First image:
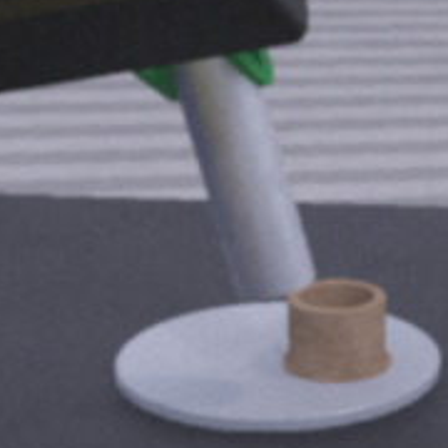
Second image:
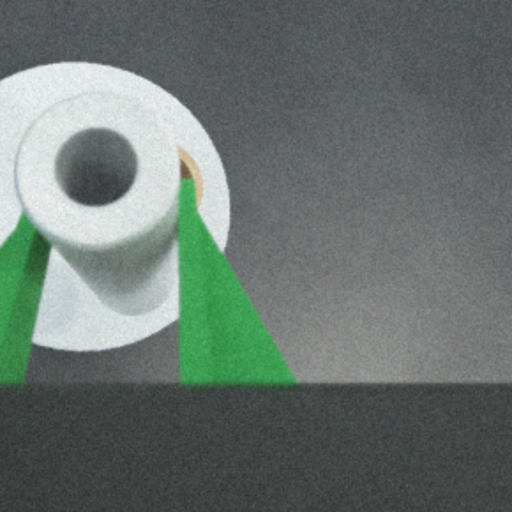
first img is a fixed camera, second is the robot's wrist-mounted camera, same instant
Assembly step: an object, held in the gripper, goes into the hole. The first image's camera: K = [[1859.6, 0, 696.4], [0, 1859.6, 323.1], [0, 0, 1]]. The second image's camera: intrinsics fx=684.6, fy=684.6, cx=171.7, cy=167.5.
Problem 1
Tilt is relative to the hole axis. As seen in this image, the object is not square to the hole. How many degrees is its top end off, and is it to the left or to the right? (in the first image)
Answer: 14 degrees, to the left

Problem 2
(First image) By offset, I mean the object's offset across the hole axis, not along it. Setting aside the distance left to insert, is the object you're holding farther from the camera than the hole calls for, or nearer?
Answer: Nearer

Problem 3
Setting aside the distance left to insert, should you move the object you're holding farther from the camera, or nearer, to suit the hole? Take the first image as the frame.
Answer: Farther

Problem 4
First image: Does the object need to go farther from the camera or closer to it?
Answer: Farther from the camera, by 28.0 mm.

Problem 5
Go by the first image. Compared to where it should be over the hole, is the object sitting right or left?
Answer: left
